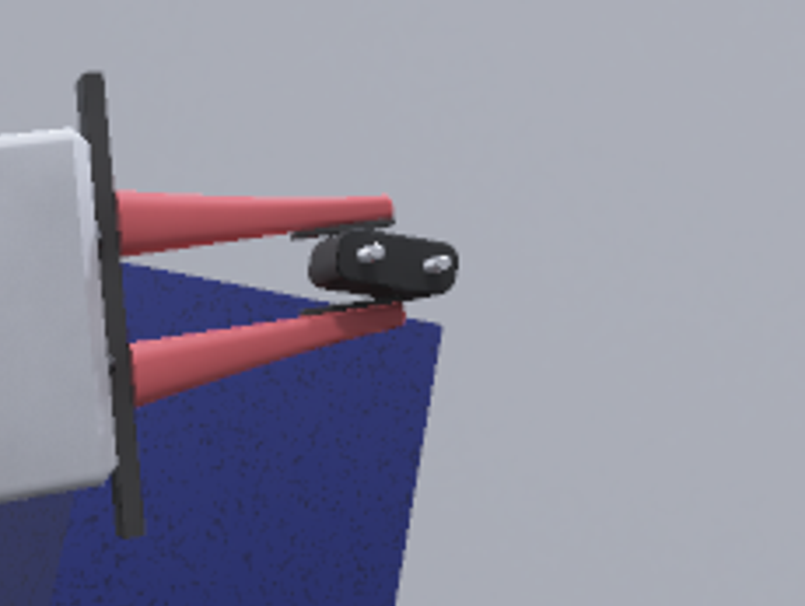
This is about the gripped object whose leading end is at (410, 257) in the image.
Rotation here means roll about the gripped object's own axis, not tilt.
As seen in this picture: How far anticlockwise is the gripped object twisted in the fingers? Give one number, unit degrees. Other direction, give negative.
-17.4
